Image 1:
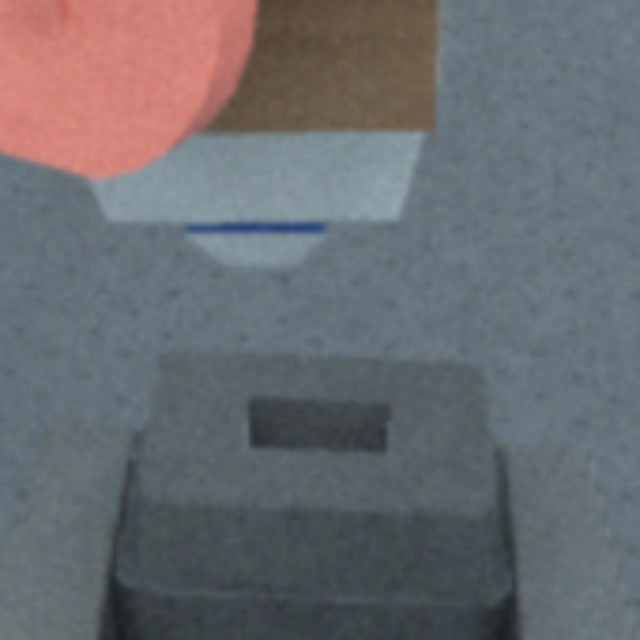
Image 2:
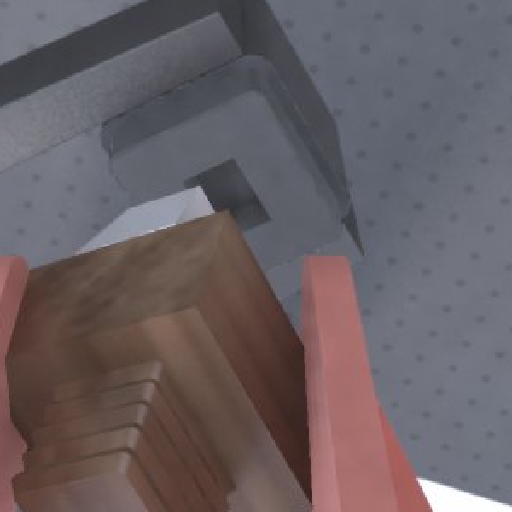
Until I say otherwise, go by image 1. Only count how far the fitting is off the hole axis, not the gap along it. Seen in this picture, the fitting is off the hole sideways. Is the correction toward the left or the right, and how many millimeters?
Toward the right, 4.1 mm

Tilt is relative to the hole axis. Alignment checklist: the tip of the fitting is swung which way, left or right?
right

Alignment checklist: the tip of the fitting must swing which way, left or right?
left

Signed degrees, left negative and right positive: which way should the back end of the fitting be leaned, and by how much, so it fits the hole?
+5°

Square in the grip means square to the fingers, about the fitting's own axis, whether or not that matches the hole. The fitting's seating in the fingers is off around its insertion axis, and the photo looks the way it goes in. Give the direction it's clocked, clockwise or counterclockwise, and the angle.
counterclockwise, 27°

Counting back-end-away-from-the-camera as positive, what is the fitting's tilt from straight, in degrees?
-10 degrees

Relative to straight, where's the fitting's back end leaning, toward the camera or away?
It's leaning toward the camera.

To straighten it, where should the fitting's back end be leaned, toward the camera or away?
It should be leaned away from the camera.
